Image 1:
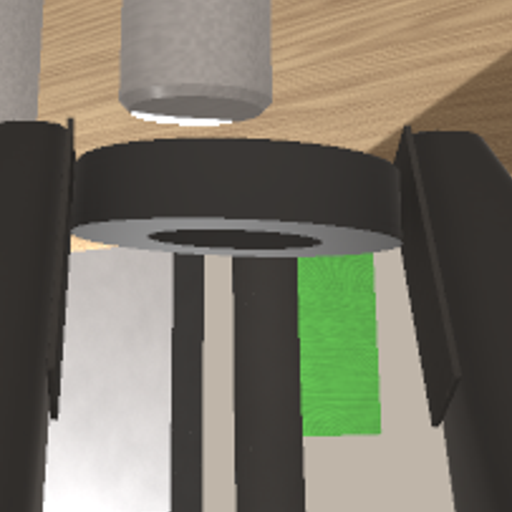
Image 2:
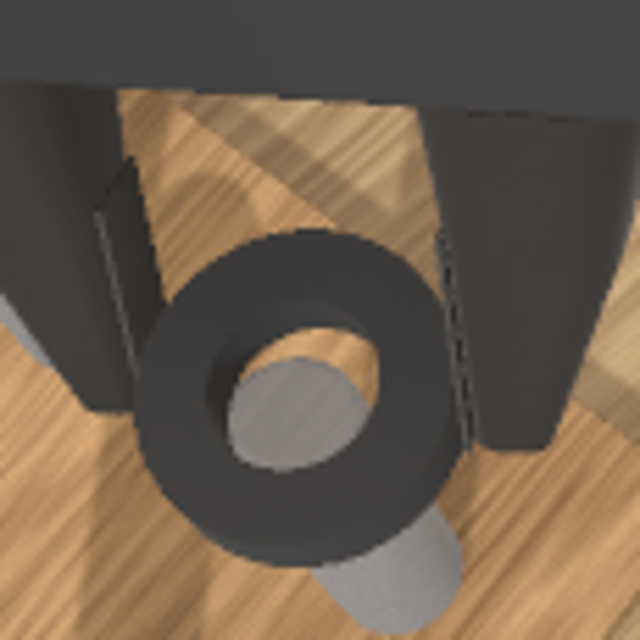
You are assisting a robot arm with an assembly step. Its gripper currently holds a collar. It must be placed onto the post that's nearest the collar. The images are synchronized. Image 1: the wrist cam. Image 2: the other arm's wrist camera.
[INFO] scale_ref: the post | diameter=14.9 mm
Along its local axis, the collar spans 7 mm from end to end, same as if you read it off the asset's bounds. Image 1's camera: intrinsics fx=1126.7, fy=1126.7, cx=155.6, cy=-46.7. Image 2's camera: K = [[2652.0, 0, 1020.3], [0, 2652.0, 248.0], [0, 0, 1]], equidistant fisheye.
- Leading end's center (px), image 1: (235,168)
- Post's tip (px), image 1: (195,111)
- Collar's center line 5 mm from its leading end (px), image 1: (234,221)
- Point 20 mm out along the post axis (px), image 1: (193,327)
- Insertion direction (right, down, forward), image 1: [0.02, -0.94, 0.34]
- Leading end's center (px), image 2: (312,410)
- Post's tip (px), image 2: (288,426)
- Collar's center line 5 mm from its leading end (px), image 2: (297,390)
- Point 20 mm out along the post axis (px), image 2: (228,345)
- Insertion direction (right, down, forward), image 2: [0.02, 0.41, 0.91]
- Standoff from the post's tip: 5 mm
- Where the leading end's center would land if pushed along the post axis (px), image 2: (327,431)
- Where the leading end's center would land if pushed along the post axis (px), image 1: (235,112)

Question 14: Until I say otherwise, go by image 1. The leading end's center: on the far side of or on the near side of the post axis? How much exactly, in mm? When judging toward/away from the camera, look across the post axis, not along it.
0 mm

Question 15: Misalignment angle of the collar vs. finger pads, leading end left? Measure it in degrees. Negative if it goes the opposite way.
-1

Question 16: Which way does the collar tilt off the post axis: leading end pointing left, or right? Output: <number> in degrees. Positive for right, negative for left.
1

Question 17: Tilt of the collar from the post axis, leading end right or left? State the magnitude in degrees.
1 deg right
